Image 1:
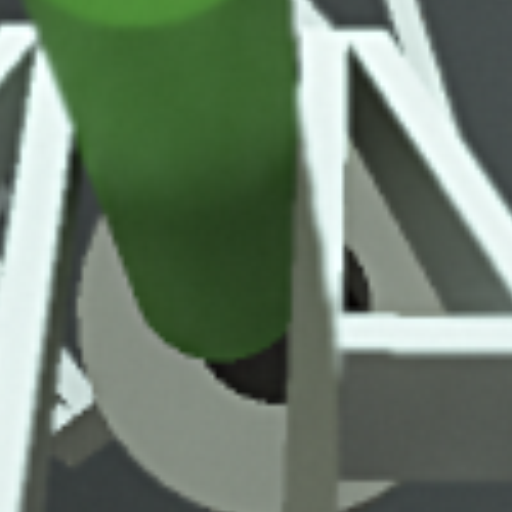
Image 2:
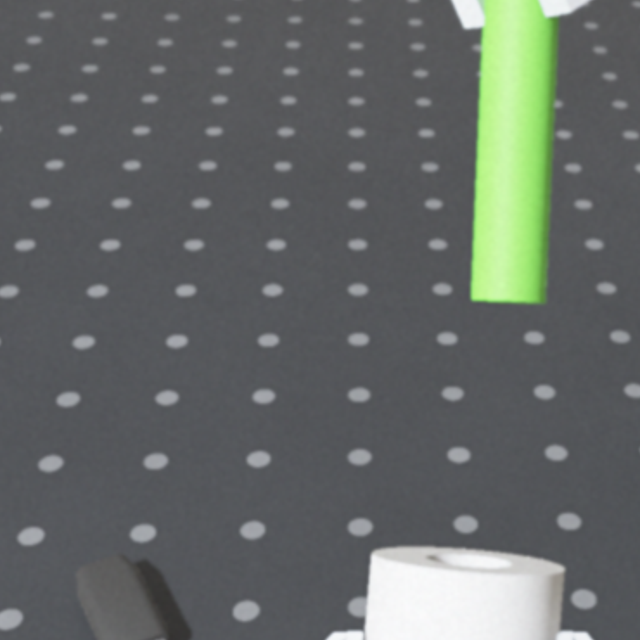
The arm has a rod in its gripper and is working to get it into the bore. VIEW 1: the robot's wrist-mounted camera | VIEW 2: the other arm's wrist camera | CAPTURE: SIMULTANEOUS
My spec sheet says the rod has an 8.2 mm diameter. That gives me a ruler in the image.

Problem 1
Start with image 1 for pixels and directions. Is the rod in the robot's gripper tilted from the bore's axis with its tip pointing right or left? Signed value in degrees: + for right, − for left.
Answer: 0

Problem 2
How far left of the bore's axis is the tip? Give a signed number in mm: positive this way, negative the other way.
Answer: 2.3

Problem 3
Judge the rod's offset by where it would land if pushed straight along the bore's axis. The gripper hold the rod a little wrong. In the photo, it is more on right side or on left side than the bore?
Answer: Left side

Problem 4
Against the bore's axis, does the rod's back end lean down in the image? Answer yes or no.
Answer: No

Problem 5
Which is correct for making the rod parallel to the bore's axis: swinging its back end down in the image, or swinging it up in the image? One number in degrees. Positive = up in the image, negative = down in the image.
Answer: -4

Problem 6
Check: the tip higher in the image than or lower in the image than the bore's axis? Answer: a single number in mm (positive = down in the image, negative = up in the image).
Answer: 0.2

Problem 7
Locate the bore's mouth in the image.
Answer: [280, 310]

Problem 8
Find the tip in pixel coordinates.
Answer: [220, 270]

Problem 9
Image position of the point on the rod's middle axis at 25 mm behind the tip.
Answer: [199, 173]

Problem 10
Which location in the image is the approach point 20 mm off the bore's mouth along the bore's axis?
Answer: [274, 281]

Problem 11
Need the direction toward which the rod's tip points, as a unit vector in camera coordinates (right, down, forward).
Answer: [-0.01, 0.35, 0.94]

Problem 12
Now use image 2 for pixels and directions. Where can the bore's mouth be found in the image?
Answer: [468, 560]

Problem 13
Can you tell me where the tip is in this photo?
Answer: [508, 301]

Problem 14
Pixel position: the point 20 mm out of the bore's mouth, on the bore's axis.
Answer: [483, 384]

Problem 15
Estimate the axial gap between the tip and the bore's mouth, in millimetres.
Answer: 29.4 mm

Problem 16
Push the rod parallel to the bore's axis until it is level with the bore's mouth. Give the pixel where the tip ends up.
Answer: [485, 563]

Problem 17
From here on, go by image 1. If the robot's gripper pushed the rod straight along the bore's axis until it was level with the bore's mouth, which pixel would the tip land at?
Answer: [237, 314]

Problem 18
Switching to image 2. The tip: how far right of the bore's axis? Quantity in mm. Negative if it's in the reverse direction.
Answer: 2.0

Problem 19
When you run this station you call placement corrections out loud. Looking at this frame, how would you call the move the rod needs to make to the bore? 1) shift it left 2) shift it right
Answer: 1

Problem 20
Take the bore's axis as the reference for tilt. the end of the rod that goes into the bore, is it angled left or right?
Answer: right

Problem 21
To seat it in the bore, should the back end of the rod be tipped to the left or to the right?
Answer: right

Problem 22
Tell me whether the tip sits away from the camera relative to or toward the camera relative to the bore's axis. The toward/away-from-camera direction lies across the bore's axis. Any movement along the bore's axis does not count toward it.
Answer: Toward

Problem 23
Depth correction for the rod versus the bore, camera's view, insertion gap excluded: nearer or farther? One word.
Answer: farther
